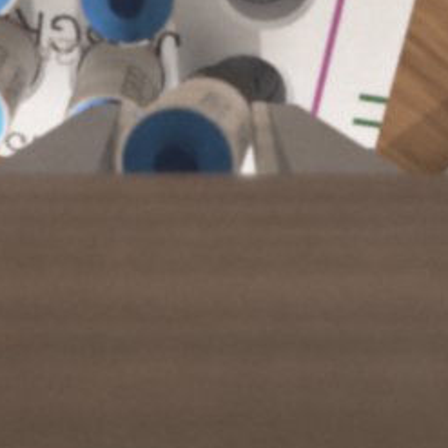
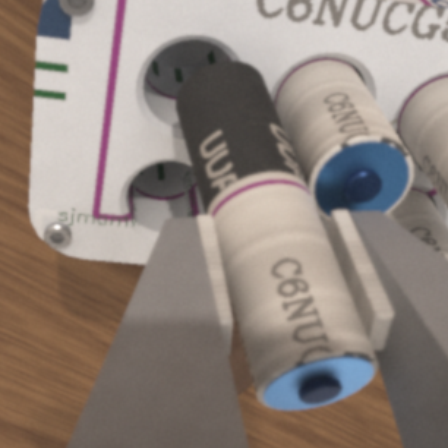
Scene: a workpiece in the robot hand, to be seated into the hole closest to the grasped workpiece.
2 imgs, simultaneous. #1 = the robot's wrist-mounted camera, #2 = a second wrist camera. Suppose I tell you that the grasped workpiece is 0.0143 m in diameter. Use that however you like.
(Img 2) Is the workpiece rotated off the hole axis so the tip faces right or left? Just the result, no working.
left
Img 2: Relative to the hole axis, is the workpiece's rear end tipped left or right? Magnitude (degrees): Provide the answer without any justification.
right, 3 deg
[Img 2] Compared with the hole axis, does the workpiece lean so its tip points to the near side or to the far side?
near side
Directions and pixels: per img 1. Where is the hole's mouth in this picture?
[243, 99]
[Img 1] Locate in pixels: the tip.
[219, 106]
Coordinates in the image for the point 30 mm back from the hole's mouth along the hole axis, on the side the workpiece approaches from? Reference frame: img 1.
[254, 181]
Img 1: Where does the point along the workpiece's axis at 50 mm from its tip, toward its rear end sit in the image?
[176, 164]
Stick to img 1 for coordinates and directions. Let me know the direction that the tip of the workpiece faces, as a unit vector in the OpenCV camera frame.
[0.13, -0.12, 0.98]
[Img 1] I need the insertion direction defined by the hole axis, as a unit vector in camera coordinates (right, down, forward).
[0.00, -0.38, 0.92]
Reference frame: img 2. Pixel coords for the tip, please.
[220, 96]
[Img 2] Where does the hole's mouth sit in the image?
[191, 89]
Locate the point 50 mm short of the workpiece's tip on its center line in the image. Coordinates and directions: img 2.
[318, 385]
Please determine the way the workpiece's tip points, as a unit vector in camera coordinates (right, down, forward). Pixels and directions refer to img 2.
[-0.16, -0.81, 0.57]
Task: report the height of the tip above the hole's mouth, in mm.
3.0 mm
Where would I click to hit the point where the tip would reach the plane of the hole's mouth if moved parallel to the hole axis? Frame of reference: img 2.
[217, 88]
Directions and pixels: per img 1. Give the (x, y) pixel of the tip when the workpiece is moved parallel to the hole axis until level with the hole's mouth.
[219, 99]
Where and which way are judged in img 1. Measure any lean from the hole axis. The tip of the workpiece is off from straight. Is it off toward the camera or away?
away
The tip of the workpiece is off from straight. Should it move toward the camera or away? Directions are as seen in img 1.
toward
